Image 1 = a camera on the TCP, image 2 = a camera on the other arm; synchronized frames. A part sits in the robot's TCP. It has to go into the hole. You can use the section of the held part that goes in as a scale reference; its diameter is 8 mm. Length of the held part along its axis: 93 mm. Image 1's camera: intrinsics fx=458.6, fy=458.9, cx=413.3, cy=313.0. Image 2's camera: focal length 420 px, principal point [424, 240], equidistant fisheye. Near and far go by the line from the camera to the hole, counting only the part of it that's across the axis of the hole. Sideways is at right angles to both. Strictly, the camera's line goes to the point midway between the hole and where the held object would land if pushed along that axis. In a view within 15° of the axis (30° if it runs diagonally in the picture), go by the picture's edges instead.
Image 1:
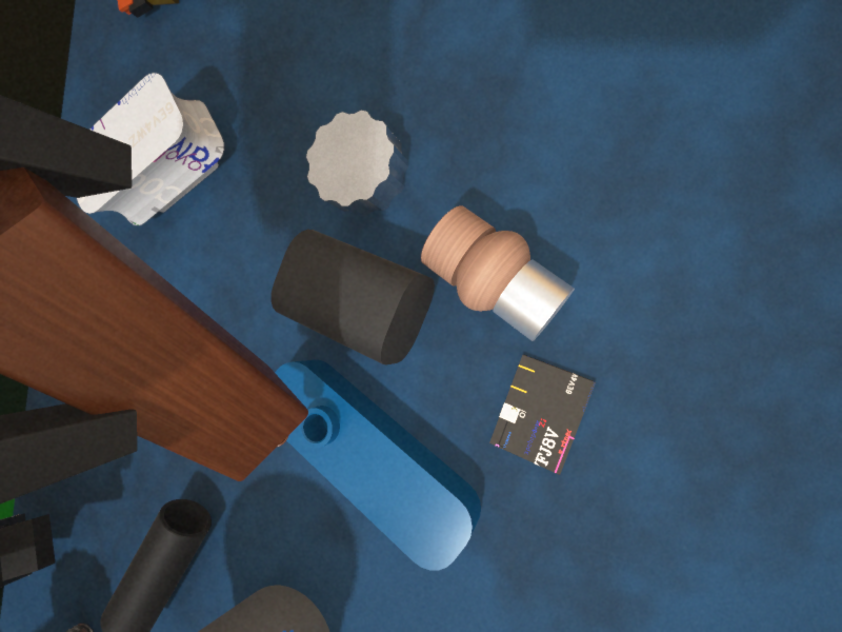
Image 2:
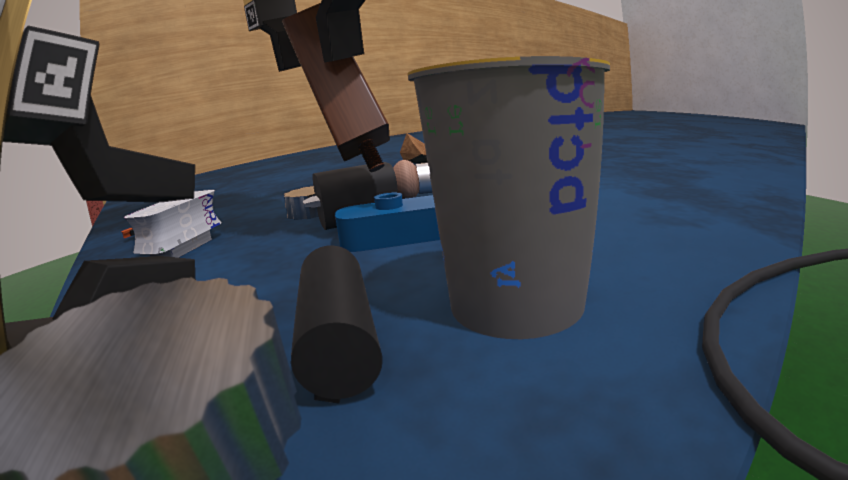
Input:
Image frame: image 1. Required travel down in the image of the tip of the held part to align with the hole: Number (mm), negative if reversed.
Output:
1.8

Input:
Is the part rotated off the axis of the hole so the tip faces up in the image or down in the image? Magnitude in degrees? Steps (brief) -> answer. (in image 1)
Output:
Tip at [278, 435]
50 mm back along its center line: [163, 360]
If it were straight, that would be at [133, 485]
The difference has a component of 110.0 px up in the image
At about 4.66 px/mm, that's 110.0 / 4.66 = 23.6 mm
Its rear end leans asin(23.6 / 50) = 28° that way, so its tip points down in the image
Answer: down, 28°

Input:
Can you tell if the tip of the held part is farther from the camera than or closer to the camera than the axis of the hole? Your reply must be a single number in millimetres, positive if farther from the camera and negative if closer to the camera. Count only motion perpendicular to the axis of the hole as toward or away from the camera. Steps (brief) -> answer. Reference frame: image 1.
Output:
Image 1: tip at [278, 435], hole at [314, 428]
Image 2: tip at [377, 168], hole at [387, 195]
Let g be the gap along the axis, d the offset away from image 1's camera, and s the offset downward in image 1
s ≈ -1.8 mm
In image 1 it looks 10.8 mm out along the axis: 0.53 g + 0.85 d + 0.01 s = 10.8
In image 2 it looks 13.3 mm out along the axis: 0.98 g - 0.18 d - 0.1 s = 13.3
Solving: g = 14.1 mm, d = 3.9 mm
Answer: 3.9
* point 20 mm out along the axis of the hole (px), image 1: [279, 441]
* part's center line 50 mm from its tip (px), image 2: [336, 83]
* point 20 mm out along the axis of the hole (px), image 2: [383, 154]
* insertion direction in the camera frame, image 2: [0.09, 0.94, 0.32]
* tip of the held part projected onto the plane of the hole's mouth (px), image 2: [380, 197]
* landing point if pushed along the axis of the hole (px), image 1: [303, 426]

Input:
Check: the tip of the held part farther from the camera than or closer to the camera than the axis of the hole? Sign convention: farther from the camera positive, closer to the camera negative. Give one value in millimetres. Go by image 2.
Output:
-2.5

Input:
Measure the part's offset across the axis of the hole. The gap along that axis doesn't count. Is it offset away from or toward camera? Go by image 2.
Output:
Toward
